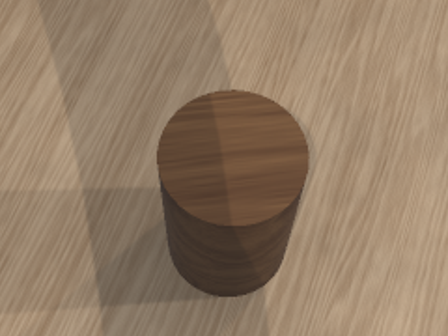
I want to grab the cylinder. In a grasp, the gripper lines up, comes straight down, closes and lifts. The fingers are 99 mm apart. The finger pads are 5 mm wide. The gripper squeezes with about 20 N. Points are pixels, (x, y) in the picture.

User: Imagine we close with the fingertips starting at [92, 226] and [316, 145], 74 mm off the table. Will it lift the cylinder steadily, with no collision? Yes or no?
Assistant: Yes
